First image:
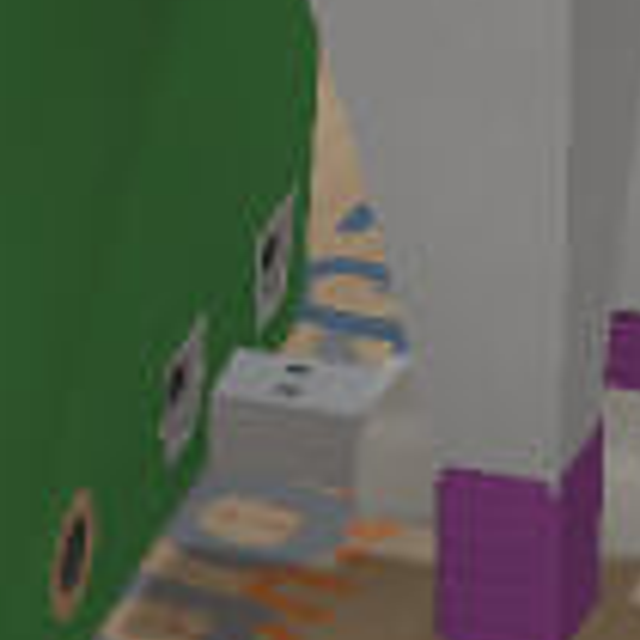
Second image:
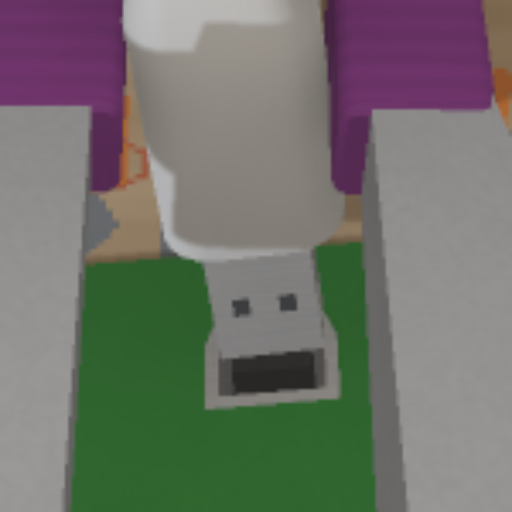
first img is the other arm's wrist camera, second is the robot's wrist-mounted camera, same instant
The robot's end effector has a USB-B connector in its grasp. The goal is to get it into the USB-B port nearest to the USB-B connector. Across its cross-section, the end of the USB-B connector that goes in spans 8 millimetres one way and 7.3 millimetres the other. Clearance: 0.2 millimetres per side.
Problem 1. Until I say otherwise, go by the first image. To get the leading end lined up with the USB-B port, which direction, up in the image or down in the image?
Up
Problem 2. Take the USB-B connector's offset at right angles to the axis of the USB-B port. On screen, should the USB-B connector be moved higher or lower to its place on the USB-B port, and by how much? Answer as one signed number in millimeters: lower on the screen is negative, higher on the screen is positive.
+0.7 mm
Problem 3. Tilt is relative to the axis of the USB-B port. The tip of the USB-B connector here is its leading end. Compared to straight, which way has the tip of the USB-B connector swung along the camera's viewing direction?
Toward the camera
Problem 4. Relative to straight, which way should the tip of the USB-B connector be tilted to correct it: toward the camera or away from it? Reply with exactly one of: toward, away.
away
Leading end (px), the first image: (219,411)
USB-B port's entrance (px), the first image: (183,395)
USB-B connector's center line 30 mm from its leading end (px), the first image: (604,470)
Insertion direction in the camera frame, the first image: [-0.94, -0.19, 0.30]
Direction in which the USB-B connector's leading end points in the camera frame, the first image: [-0.95, -0.17, 0.27]
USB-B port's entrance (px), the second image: (271,350)
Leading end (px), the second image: (272,316)
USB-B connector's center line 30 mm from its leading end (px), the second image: (225,30)
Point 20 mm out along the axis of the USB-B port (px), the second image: (251,167)
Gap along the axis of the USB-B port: 3.1 mm
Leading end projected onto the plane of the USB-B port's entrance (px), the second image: (275,343)
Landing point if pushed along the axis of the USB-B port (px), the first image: (181,404)
